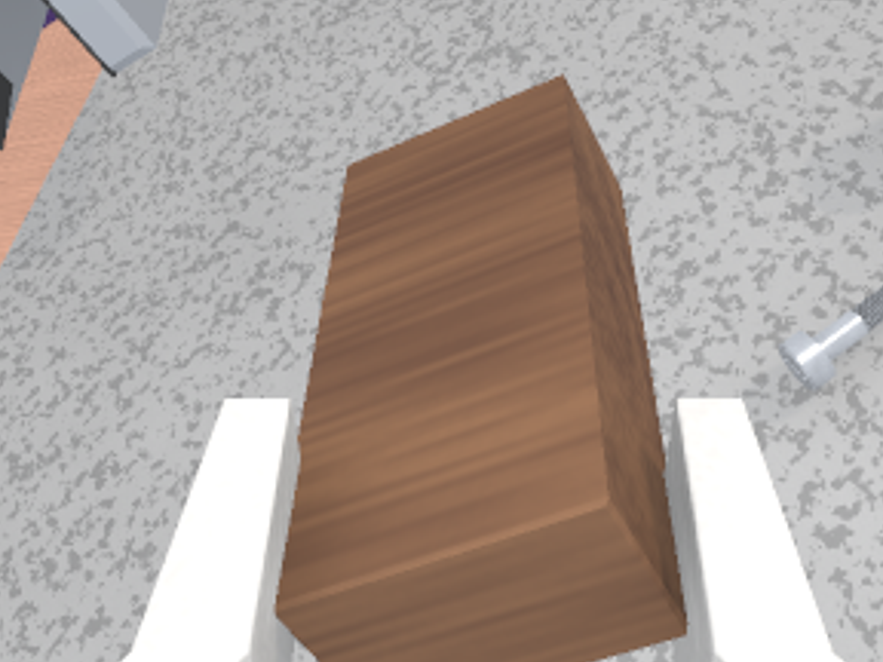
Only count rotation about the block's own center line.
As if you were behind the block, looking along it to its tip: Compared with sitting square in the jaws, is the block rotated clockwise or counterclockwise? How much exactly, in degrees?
26 degrees counterclockwise

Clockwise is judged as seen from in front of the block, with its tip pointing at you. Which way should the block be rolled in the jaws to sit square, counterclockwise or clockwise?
Counterclockwise

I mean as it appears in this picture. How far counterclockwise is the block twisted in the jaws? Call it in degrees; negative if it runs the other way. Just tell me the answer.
26
